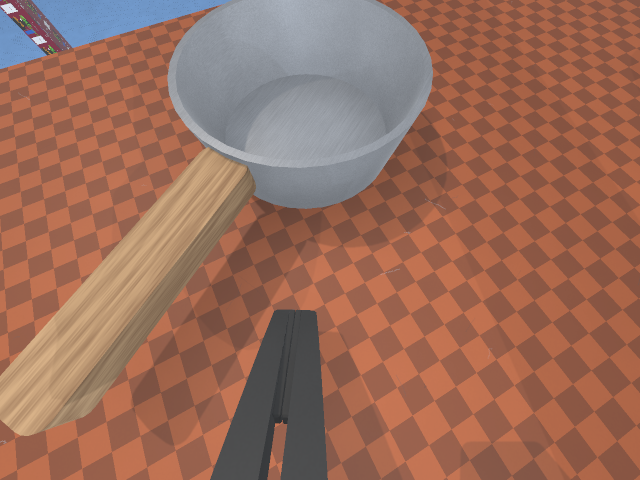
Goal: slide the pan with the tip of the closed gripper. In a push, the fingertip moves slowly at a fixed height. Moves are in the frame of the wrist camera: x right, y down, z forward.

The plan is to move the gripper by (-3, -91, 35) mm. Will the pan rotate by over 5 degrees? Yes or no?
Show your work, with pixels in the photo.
The push goes from (295, 313) to (295, 125).
In the photo, it goes mostly up.
The center of mass is at (297, 121). Projected to the push's height, it's at (296, 117).
The push's line passes through the center of mass.
Pushing up, through the center of mass, slides it with almost no turn.
Answer: No
